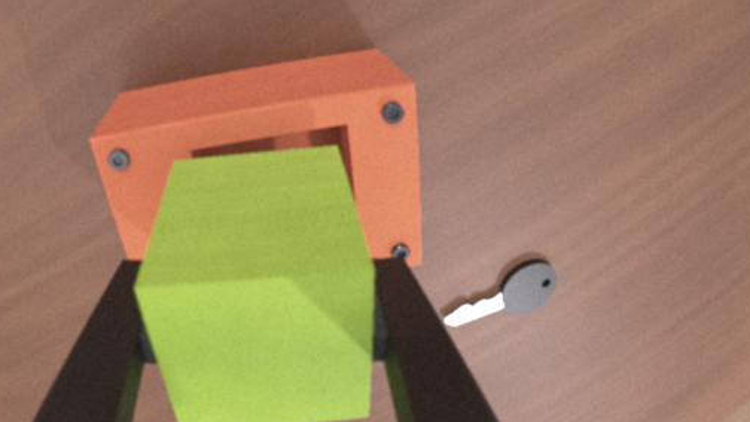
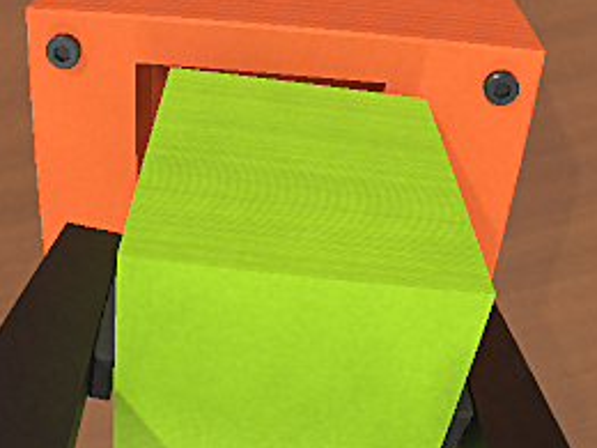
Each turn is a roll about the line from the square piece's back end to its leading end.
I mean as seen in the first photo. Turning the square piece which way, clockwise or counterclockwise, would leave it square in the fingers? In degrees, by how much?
Clockwise, 5.4 deg
